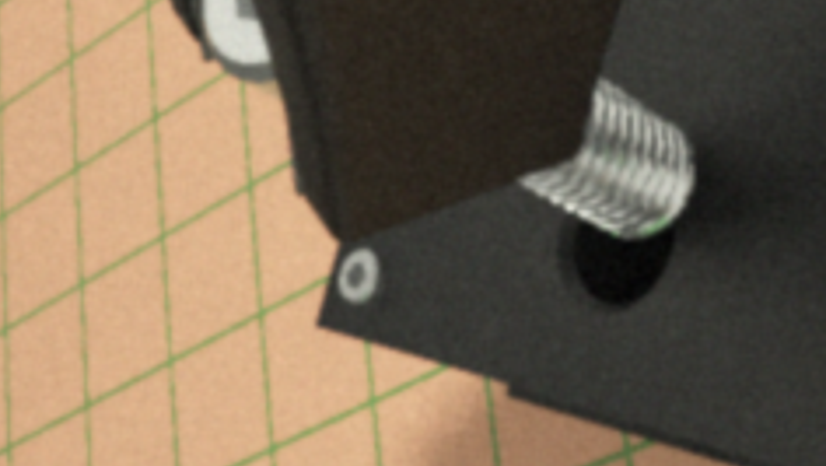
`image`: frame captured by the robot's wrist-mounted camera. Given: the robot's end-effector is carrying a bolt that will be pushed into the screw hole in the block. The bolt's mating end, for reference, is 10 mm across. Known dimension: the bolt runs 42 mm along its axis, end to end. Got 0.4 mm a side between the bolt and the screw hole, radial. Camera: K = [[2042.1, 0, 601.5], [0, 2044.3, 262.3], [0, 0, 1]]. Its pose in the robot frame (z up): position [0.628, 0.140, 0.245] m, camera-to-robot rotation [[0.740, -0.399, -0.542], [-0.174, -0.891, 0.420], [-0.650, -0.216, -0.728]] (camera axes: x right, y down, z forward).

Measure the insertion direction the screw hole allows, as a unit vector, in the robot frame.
[0.00, 0.00, -1.00]
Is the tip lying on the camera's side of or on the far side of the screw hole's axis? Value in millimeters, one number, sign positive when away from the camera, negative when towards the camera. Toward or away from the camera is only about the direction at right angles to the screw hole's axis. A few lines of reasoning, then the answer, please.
Tip at (647, 180), screw hole at (615, 237)
Gap along the axis ≈ 1.5 mm
Pushed straight in, it lands at (659, 185)
Its miss has a component of 22.8 px towards the camera
Scale that way ≈ 9.11 px/mm
Offset = 22.8 / 9.11 = 2.5 mm
=> -2.5
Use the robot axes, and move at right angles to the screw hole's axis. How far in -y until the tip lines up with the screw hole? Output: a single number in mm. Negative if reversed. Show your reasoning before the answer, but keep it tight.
Move down in the image ≈ 5.1 mm, along [-0.65, -0.76, 0.00]
Move away from the camera ≈ 2.5 mm, along [-0.76, 0.65, 0.00]
y: 5.1 × -0.76 + 2.5 × 0.65 = -2.3 mm
=> 2.3
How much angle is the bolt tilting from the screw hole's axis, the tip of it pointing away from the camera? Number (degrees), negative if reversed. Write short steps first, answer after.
If it were straight, the bolt would be seen about 43° from end-on
It's seen about 41° from end-on
Its rear end leans 43 - 41 = 2° towards the camera, so its tip points away from the camera
=> 2
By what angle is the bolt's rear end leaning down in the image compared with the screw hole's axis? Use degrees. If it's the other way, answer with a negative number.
-6
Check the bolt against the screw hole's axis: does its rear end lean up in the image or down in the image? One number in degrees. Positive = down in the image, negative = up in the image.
-6
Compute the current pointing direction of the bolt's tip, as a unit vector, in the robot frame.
[-0.09, -0.06, -0.99]
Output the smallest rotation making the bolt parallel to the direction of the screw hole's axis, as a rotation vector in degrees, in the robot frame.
[3, -5, 0]
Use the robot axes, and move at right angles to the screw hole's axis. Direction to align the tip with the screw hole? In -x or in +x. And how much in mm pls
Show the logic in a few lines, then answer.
Move down in the image ≈ 5.1 mm, along [-0.65, -0.76, 0.00]
Move away from the camera ≈ 2.5 mm, along [-0.76, 0.65, 0.00]
x: 5.1 × -0.65 + 2.5 × -0.76 = -5.2 mm
=> 5.2 mm -x
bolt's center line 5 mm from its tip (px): (610, 159)
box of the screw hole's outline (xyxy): [565, 172, 667, 302]
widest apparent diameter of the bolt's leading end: 120 px
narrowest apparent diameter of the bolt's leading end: 90 px
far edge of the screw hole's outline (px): (571, 220)
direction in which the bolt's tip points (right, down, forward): [0.59, 0.30, 0.75]
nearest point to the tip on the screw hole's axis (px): (603, 232)
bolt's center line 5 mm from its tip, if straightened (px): (606, 165)
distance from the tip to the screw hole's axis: 5.7 mm
